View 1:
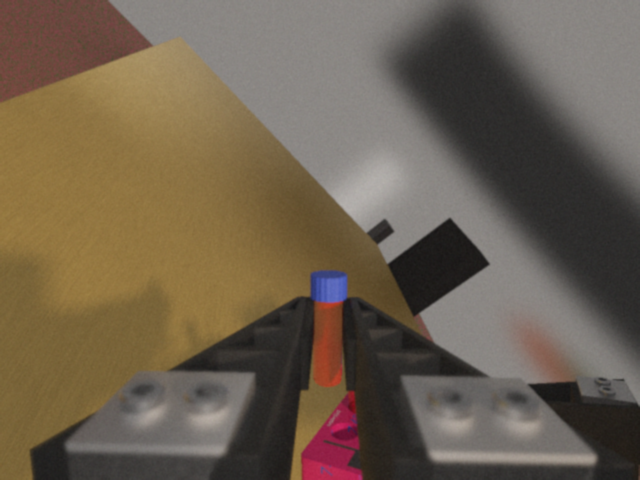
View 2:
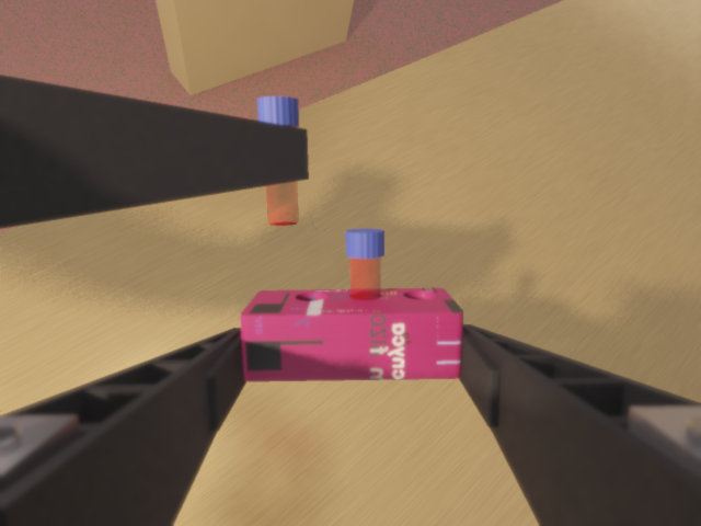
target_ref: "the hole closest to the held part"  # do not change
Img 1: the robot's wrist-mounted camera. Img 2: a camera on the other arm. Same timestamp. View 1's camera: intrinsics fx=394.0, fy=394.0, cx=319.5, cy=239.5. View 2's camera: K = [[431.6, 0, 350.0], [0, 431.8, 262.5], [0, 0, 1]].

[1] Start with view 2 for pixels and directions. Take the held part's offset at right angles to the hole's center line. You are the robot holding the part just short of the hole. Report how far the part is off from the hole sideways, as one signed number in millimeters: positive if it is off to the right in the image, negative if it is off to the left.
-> -8 mm
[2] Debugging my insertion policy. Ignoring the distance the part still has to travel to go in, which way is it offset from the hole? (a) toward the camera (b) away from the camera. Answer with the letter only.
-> b
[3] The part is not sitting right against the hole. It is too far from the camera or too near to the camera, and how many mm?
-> Too far from the camera, by 4 mm.
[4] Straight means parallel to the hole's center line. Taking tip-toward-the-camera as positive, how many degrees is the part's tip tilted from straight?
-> -2 degrees
